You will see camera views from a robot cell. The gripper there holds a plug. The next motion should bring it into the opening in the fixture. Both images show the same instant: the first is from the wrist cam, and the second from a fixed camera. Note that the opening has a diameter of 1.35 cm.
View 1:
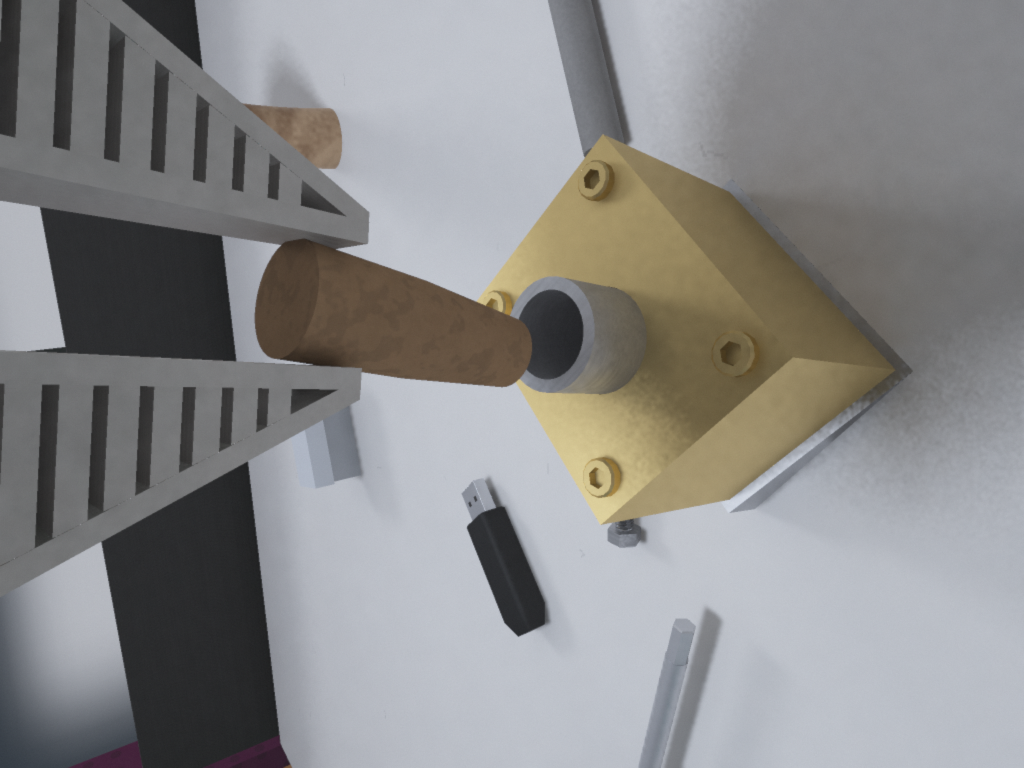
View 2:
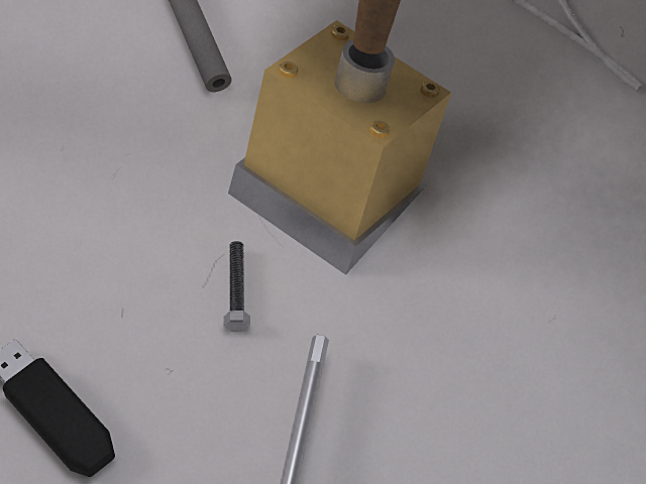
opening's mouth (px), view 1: (548, 334)
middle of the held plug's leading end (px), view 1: (505, 352)
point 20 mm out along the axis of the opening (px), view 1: (446, 323)
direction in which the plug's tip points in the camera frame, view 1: [0.69, 0.14, 0.71]
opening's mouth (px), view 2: (368, 55)
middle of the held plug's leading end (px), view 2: (368, 45)
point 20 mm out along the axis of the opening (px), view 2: (382, 6)
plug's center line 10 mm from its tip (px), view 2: (375, 18)
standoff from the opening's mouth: 7 mm
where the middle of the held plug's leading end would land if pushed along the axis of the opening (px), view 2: (364, 61)
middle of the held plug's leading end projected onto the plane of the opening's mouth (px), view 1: (536, 354)

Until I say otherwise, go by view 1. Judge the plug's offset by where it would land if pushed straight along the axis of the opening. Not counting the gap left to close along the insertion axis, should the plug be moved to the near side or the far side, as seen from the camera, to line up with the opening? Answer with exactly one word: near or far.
near

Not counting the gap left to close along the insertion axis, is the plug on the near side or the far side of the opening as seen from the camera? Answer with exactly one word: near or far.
far

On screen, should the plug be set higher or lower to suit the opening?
higher

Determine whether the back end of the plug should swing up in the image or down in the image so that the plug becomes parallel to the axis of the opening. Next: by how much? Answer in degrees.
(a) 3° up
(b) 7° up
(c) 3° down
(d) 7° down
d

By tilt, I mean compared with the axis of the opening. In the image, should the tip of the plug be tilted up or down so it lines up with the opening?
up

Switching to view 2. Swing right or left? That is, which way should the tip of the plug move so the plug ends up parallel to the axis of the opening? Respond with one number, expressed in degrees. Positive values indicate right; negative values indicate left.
-2

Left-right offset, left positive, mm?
1 mm
